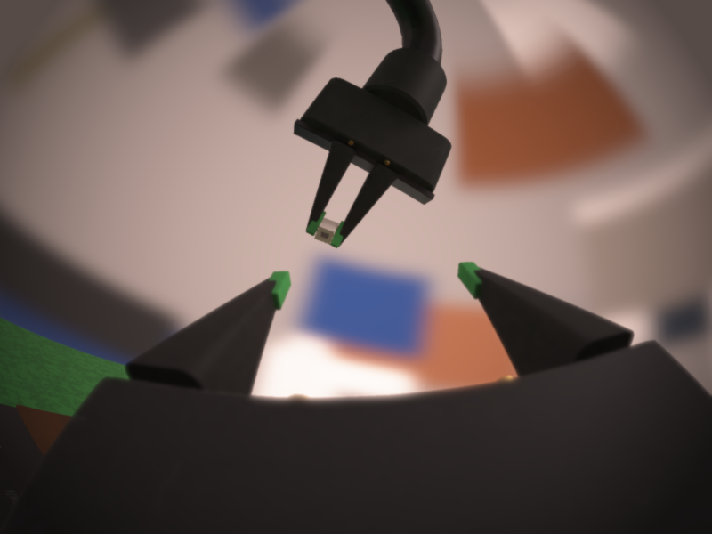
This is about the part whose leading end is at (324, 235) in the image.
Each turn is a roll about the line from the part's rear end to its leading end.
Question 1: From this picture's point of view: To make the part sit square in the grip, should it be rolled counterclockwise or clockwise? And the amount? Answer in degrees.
7 degrees clockwise
